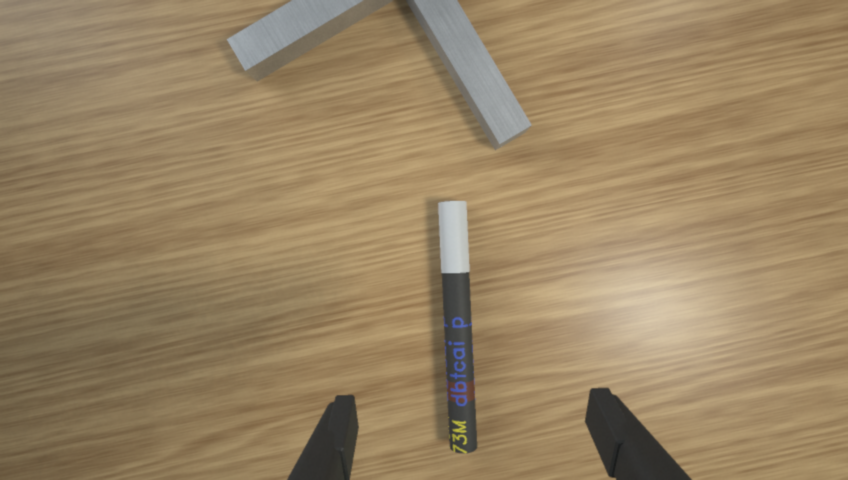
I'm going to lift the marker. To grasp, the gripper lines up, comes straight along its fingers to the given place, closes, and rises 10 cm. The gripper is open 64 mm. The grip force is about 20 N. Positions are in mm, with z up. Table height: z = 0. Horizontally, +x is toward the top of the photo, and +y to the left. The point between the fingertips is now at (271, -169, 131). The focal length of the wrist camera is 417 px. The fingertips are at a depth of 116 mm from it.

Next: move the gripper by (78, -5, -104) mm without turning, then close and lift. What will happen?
The fingers miss it, and close on air.

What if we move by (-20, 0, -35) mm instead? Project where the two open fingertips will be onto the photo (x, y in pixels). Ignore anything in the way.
(373, 428) and (550, 423)

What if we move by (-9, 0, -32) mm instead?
(372, 399) and (552, 394)

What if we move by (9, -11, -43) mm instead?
(406, 341) and (573, 336)

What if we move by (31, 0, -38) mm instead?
(375, 285) and (547, 279)

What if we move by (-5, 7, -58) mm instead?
(365, 368) and (518, 363)

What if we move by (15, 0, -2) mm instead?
(358, 355) and (583, 348)

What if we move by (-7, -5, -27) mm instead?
(385, 399) and (571, 394)
